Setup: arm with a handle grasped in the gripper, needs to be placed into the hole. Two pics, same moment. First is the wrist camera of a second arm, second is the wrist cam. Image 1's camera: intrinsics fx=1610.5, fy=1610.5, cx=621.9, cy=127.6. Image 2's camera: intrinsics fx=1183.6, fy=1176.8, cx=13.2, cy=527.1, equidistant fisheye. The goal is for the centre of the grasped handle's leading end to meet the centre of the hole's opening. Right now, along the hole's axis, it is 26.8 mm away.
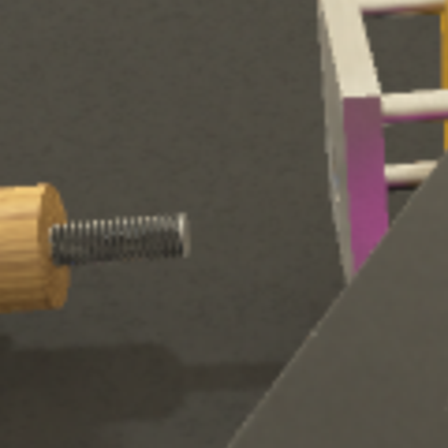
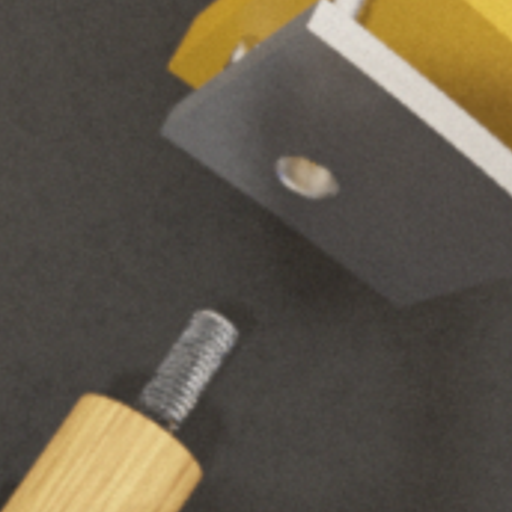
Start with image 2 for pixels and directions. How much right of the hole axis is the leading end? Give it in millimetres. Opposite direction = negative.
-2.3
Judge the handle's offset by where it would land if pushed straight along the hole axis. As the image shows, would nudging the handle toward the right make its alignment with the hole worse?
No
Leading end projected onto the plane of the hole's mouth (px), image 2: x=282, y=194
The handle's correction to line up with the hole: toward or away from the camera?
Toward
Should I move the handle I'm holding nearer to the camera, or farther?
I should move it nearer.
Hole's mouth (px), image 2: x=306, y=178
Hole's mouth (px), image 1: x=335, y=175
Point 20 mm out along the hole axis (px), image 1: x=220, y=186
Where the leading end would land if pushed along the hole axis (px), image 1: x=338, y=219
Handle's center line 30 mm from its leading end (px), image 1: x=11, y=249
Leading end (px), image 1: x=186, y=235
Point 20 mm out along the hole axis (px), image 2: x=258, y=277
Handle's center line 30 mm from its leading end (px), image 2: x=114, y=476
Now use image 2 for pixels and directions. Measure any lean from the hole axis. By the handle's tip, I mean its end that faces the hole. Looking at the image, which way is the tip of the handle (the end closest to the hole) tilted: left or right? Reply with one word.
right
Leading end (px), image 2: x=217, y=325
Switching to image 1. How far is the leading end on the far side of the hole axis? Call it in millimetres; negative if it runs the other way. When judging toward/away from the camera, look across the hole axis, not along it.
+3.6
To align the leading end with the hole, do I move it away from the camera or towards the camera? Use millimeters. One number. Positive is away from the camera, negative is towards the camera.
-3.6
